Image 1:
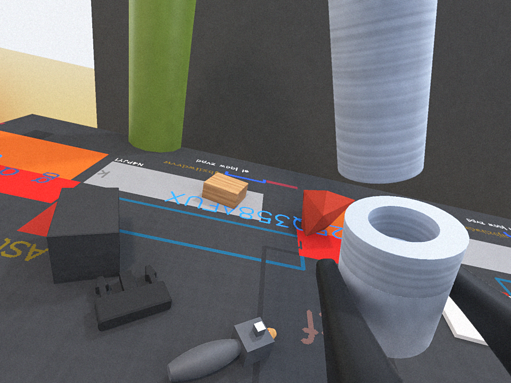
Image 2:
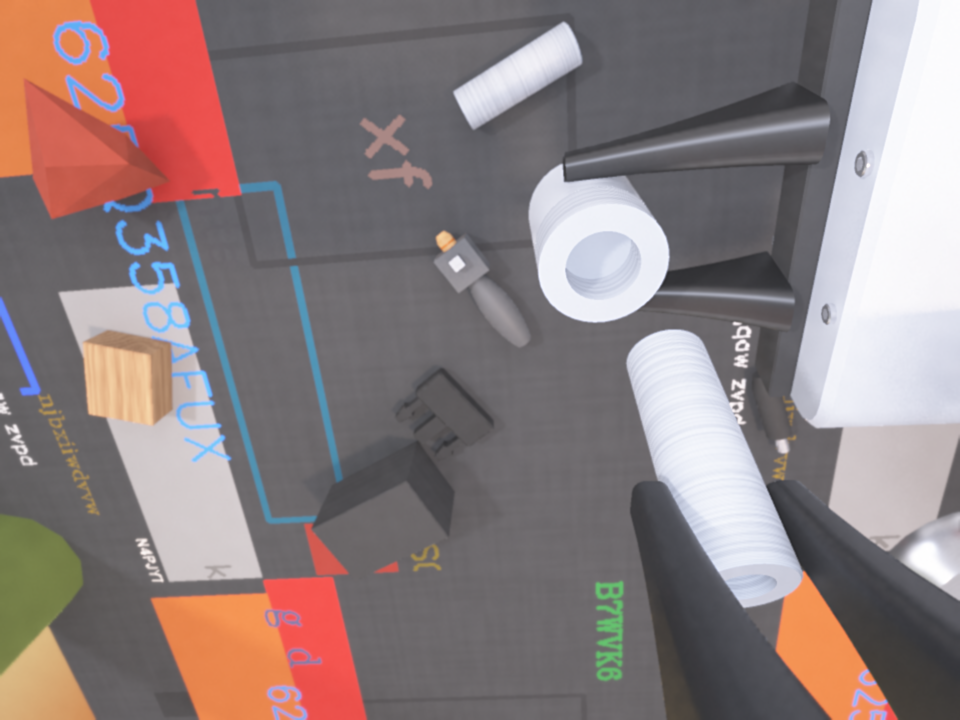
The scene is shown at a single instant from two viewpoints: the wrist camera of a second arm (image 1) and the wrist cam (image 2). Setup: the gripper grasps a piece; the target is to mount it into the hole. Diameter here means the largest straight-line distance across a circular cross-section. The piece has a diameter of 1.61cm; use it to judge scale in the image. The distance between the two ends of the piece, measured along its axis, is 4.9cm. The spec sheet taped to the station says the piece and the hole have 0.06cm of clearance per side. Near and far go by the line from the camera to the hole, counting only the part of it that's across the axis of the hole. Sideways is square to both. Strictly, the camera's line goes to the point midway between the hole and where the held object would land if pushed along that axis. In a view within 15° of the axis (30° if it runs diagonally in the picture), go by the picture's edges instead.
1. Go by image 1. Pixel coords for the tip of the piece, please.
(378, 166)

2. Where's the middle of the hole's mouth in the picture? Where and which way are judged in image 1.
(402, 222)

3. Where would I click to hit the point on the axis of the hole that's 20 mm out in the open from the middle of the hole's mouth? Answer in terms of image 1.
(419, 150)

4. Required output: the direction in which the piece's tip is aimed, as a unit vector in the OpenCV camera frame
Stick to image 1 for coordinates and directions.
[0.18, 0.88, 0.44]

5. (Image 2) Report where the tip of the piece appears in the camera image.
(665, 358)

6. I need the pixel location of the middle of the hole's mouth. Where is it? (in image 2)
(603, 266)

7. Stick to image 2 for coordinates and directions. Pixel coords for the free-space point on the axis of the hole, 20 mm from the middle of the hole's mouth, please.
(620, 311)

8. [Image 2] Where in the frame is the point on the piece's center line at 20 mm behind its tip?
(691, 433)

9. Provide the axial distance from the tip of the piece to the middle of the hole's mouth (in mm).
20

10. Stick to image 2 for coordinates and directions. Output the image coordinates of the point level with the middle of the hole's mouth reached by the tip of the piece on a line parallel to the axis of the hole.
(643, 310)

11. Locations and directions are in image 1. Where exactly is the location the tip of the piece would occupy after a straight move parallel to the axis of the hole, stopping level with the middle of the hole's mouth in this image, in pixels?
(364, 245)

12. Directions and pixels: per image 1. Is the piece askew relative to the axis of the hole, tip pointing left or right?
Right

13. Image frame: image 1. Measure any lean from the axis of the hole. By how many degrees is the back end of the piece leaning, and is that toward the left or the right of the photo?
8°, toward the left.

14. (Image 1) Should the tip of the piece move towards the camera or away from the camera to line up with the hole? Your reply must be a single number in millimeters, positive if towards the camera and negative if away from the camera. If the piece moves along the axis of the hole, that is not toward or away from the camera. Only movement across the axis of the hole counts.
-14

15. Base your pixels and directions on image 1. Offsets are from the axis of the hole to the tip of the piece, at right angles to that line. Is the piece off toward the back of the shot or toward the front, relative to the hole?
Toward the front

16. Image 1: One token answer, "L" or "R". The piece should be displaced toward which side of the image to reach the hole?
R

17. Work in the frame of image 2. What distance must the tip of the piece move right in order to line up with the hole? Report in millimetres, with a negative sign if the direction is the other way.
-4

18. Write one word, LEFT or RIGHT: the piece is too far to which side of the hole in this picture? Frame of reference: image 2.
RIGHT
